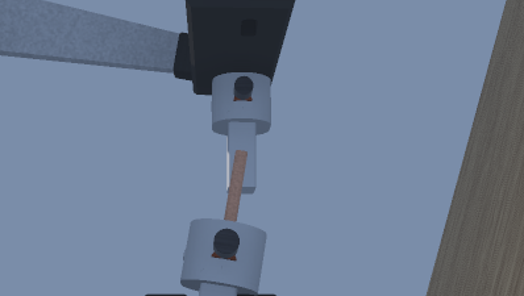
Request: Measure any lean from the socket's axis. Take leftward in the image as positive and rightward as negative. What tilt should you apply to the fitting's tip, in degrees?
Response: 9°
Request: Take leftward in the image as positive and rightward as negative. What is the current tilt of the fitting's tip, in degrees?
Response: -9°
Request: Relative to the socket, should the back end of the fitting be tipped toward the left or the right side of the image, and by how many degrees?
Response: Toward the right side, 9 degrees
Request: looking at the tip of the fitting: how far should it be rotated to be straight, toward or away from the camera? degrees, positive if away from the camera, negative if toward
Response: -7°
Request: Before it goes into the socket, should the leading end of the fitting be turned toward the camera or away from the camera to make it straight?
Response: toward
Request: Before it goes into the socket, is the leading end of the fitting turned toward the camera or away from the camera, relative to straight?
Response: away
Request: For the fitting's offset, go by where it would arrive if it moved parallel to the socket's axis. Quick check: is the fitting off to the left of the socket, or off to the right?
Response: It's off to the left.
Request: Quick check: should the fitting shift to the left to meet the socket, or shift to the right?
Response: It should shift to the right.
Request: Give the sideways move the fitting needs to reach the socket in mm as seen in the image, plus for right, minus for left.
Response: +1.9 mm
